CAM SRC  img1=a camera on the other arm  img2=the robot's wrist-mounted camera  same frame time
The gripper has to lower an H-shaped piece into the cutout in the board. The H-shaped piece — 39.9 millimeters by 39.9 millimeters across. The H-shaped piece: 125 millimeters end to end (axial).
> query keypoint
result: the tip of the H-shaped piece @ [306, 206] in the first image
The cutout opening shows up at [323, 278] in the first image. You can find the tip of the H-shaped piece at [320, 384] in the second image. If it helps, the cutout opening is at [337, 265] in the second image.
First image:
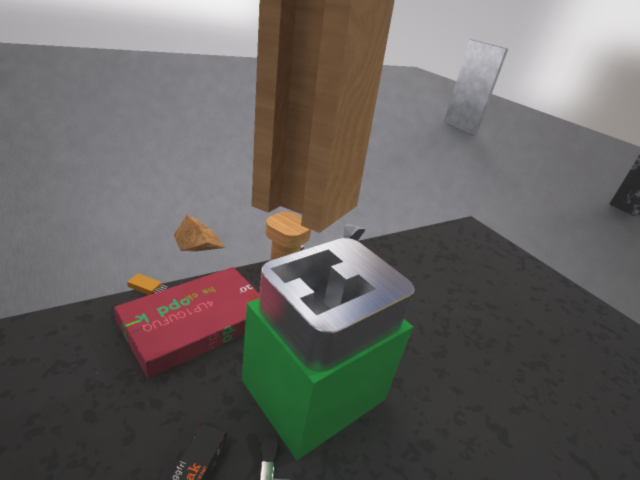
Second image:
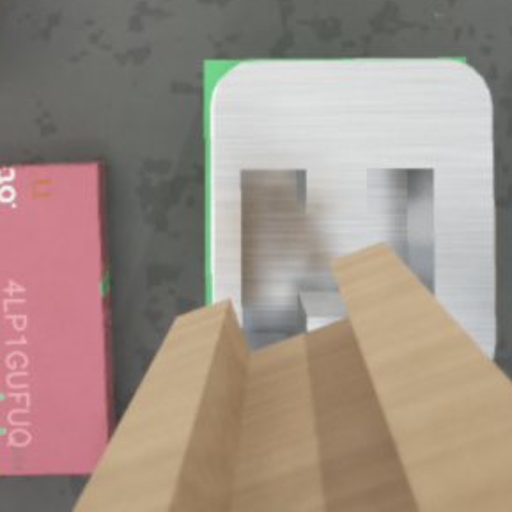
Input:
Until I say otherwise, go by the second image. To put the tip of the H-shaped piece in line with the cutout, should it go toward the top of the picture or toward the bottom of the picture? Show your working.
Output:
Tip at [320, 384], cutout at [337, 265]
Gap along the axis ≈ 46.8 mm
Pushed straight in, it lands at [298, 322]
Its miss has a component of 57.4 px toward the bottom of the picture
Scale that way ≈ 4.31 px/mm
Offset = 57.4 / 4.31 = 13.3 mm
Final answer: Up
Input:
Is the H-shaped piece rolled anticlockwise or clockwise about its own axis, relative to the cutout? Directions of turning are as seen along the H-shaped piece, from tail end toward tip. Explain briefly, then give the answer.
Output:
Across its tip, its midline runs from [216, 421] to [426, 347]
Matched to the cutout, that would run from [208, 381] to [434, 388]
So it's rolled about 21° anticlockwise
Final answer: Anticlockwise
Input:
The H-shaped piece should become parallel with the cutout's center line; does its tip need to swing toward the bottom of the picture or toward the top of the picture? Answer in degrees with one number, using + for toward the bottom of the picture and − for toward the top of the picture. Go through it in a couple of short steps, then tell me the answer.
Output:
Tip at [320, 384]
30 mm back along its center line: [329, 448]
If it were straight, that would be at [342, 450]
The difference has a component of 2.1 px toward the top of the picture
At about 7.03 px/mm, that's 2.1 / 7.03 = 0.3 mm
Its tail end leans asin(0.3 / 30) = 1° that way, so its tip points toward the bottom of the picture
Final answer: -1
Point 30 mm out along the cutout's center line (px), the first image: [331, 236]
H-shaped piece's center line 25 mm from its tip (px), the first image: [311, 159]
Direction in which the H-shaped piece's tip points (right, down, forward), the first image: [-0.12, 0.86, 0.50]
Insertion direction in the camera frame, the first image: [-0.15, 0.83, 0.54]
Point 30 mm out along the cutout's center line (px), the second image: [356, 291]
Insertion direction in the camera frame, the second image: [0.05, 0.03, 1.00]
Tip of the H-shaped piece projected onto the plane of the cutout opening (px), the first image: [295, 276]
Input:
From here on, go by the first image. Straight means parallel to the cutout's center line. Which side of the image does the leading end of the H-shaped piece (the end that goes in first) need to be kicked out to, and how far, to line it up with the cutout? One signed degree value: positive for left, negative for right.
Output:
2°
